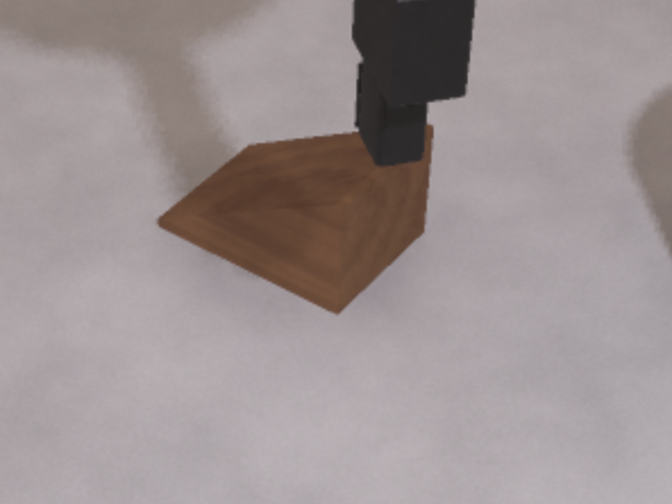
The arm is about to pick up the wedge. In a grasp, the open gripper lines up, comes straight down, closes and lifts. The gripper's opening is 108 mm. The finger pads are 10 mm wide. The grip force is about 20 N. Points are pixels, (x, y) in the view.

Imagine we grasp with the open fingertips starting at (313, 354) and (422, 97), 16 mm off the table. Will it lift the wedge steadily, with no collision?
Yes.
